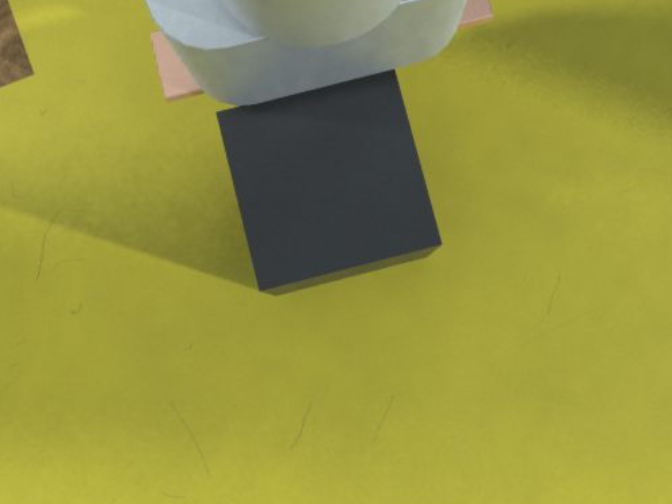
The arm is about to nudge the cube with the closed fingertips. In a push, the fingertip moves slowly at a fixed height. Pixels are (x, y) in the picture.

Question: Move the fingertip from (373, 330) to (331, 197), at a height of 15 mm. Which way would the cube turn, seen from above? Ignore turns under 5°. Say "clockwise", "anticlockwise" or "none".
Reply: none
